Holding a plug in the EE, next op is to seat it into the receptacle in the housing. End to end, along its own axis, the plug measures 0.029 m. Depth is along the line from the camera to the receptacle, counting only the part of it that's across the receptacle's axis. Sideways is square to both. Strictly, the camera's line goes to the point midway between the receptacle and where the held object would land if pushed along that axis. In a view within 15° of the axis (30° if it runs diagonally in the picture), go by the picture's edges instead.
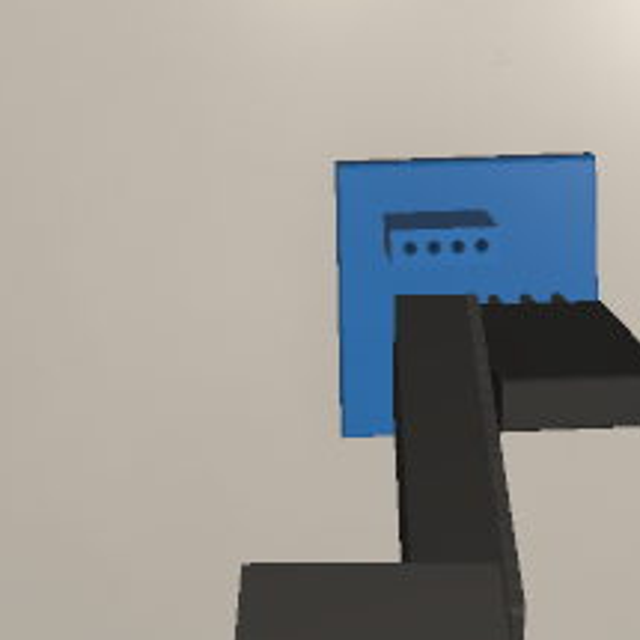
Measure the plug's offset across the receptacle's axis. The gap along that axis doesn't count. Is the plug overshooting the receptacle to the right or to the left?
right

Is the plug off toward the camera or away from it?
toward

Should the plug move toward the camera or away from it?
away
